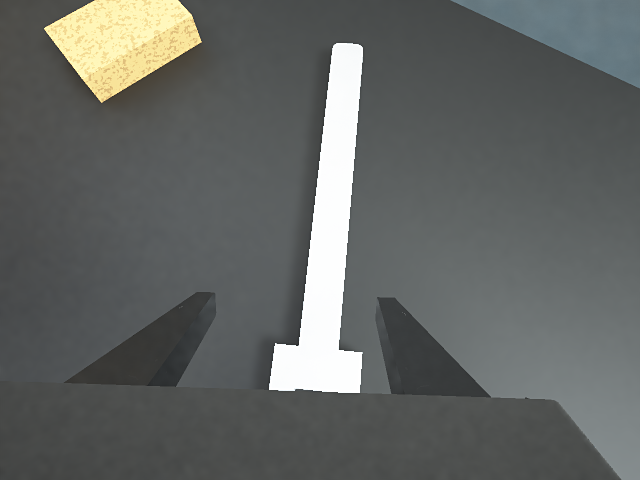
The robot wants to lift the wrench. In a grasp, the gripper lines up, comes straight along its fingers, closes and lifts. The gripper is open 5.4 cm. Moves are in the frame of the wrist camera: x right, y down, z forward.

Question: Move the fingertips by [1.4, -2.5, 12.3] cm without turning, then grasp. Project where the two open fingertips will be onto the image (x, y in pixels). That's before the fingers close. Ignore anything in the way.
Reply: [287, 234] and [371, 237]

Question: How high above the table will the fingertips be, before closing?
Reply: 1.0 cm

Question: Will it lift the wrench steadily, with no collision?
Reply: Yes.
